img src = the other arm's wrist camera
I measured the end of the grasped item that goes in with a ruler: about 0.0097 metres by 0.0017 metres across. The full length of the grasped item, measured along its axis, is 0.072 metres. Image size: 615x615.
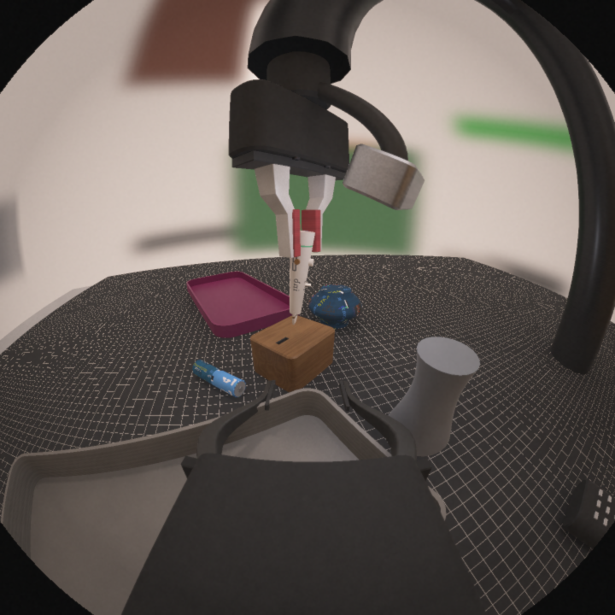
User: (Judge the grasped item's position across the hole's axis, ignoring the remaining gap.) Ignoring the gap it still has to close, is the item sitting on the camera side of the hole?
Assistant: No
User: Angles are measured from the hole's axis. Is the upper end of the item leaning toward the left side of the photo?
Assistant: No
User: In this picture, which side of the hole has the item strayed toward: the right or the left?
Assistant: It has strayed toward the right.
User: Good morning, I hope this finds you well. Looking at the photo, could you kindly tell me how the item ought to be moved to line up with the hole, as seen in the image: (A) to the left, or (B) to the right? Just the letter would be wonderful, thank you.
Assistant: A
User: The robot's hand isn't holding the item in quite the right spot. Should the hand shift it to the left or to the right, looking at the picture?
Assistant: It should shift it to the left.
